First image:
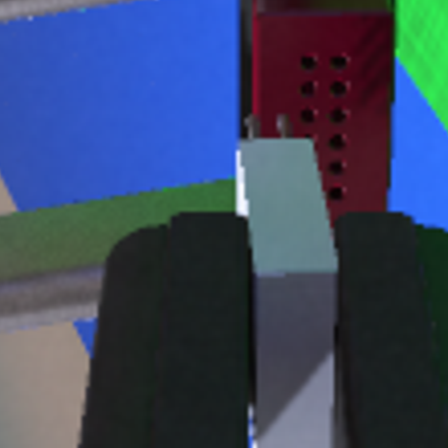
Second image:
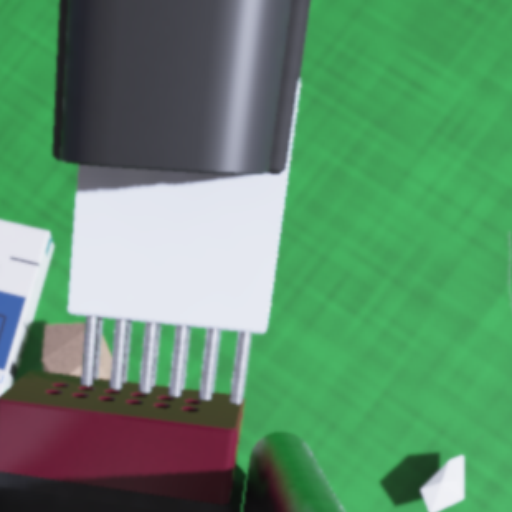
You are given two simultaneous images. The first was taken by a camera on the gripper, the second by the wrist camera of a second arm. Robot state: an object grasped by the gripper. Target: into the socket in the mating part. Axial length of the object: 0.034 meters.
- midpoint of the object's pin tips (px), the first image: [267, 186]
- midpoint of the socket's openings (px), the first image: [323, 129]
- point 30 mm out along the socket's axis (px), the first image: [342, 273]
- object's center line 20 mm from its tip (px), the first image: [282, 283]
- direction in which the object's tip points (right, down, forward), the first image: [-0.06, -0.38, 0.92]
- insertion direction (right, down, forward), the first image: [-0.02, -0.38, 0.92]
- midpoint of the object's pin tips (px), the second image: [161, 389]
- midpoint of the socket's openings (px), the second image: [123, 396]
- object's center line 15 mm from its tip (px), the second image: [174, 260]
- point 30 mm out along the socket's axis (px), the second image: [144, 149]
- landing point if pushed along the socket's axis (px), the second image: [159, 416]
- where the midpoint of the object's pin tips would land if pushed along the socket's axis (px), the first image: [266, 171]

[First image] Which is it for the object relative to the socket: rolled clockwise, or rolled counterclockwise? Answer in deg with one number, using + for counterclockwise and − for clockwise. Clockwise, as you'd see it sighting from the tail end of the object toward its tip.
-0.1

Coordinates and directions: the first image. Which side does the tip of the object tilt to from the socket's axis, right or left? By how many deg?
2.6° left

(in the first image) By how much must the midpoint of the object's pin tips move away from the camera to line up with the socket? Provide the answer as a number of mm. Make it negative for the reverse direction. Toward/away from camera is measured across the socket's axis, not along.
-4.9

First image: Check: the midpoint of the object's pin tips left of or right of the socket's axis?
left

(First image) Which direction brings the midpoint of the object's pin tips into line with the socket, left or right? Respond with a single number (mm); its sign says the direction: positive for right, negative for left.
7.1
